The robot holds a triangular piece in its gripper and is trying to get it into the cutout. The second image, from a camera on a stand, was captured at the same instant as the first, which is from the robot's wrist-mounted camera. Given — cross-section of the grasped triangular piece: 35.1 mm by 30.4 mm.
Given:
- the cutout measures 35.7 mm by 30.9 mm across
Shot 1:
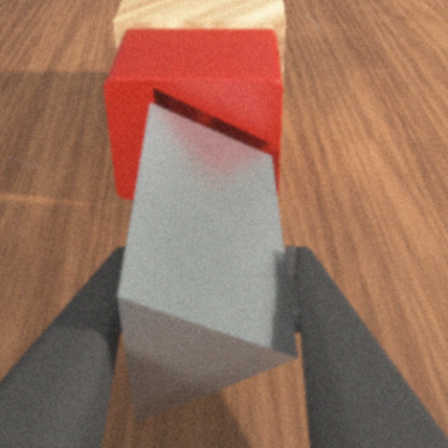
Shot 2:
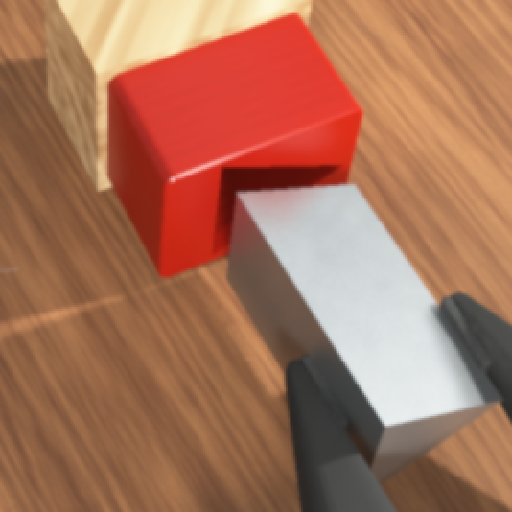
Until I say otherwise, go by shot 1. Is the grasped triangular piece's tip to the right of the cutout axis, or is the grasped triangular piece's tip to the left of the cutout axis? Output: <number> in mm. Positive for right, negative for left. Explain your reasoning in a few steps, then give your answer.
Tip at (194, 158), cutout at (195, 143)
Gap along the axis ≈ 6.2 mm
Pushed straight in, it lands at (195, 143)
Its miss has a component of 0.2 px right
Scale that way ≈ 3.71 px/mm
Offset = 0.2 / 3.71 = 0.1 mm
Answer: +0.1
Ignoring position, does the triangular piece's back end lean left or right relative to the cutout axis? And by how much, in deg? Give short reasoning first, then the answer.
Tip at (194, 158)
50 mm back along its center line: (186, 330)
If it were straight, that would be at (175, 331)
The difference has a component of 10.7 px right
At about 5.38 px/mm, that's 10.7 / 5.38 = 2.0 mm
Its back end leans asin(2.0 / 50) = 2° that way, so its tip points left
Answer: 2 degrees right
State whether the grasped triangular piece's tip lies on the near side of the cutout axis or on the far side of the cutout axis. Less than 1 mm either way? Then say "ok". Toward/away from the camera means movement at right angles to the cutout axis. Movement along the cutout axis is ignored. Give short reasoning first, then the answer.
Shot 1: tip at (194, 158), cutout at (195, 143)
Shot 2: tip at (273, 219), cutout at (259, 197)
Let g be the gap along the axis, d the offset away from shot 1's camera, and s the offset to the right in shot 1
s ≈ 0.1 mm
In shot 1 it looks 3.8 mm out along the axis: 0.61 g + 0.79 d = 3.8
In shot 2 it looks 5.6 mm out along the axis: 0.89 g + 0.4 d + 0.2 s = 5.6
Solving: g = 6.3 mm, d = 0.0 mm
Answer: ok
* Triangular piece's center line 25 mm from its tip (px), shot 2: (333, 313)
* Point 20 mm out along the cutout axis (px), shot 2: (303, 271)
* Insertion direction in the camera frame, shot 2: [-0.41, -0.74, 0.54]
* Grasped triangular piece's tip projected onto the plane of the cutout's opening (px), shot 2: (259, 197)
